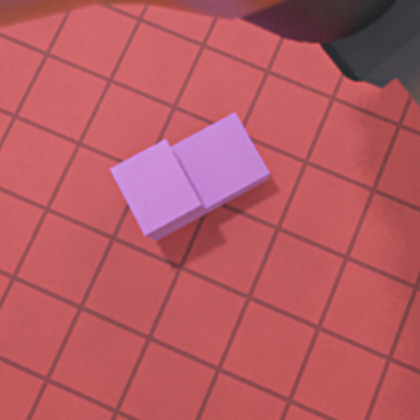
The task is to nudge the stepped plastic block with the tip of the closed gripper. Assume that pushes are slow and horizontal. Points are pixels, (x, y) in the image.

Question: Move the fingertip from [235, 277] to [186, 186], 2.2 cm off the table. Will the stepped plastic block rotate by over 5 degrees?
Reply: No
